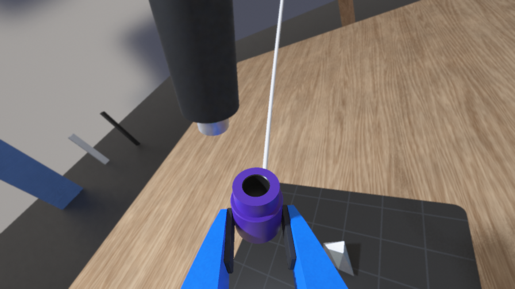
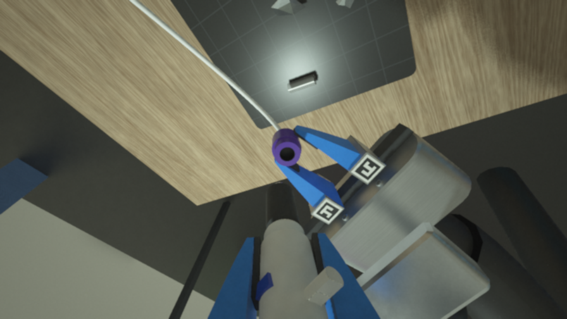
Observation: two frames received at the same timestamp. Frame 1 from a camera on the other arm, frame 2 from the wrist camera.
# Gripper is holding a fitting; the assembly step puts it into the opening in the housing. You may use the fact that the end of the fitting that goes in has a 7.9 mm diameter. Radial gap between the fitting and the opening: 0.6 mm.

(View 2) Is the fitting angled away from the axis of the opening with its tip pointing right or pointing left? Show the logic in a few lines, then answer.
Tip at [279, 188]
50 mm back along its center line: [287, 269]
If it were straight, that would be at [281, 271]
The difference has a component of 6.1 px right
At about 3.1 px/mm, that's 6.1 / 3.1 = 2.0 mm
Its rear end leans asin(2.0 / 50) = 2° that way, so its tip points left
=> left
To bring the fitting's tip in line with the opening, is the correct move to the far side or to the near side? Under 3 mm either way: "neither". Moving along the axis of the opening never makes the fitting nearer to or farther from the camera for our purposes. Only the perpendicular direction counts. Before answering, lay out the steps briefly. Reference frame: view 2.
View 2: tip at [279, 188], opening at [287, 154]
View 1: tip at [214, 126], opening at [255, 185]
Let g be the gap along the axis, d the offset away from view 2's camera, and s the offset to the right in view 2
s ≈ -6.2 mm
In view 2 it looks 17.1 mm out along the axis: 0.4 g + 0.91 d + 0.05 s = 17.1
In view 1 it looks 15.5 mm out along the axis: 0.61 g - 0.5 d - 0.62 s = 15.5
Solving: g = 25.6 mm, d = 7.9 mm
=> near side
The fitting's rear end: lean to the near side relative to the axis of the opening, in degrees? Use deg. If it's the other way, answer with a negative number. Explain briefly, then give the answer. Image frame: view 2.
Tip at [279, 188]
50 mm back along its center line: [287, 269]
If it were straight, that would be at [281, 271]
The difference has a component of 1.4 px to the near side
At about 2.18 px/mm, that's 1.4 / 2.18 = 0.6 mm
Its rear end leans asin(0.6 / 50) = 1° that way, so its tip points to the far side
=> 1
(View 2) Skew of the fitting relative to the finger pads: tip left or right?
left
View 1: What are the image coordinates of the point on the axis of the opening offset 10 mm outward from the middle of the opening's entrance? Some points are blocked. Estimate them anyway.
[254, 165]
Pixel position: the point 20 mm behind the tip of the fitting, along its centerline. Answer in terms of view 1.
[200, 44]
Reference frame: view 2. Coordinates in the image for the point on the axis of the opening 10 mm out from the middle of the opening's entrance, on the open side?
[288, 161]
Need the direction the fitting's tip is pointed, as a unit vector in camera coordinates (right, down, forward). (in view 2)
[-0.06, -0.40, 0.91]
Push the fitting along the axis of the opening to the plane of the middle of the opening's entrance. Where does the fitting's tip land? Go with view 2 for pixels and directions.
[278, 166]
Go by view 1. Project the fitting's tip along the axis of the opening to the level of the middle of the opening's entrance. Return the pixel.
[226, 187]
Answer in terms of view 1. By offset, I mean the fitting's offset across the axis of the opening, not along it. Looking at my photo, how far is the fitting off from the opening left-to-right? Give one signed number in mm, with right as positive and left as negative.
-10.0 mm
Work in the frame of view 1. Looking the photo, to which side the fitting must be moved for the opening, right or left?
Right
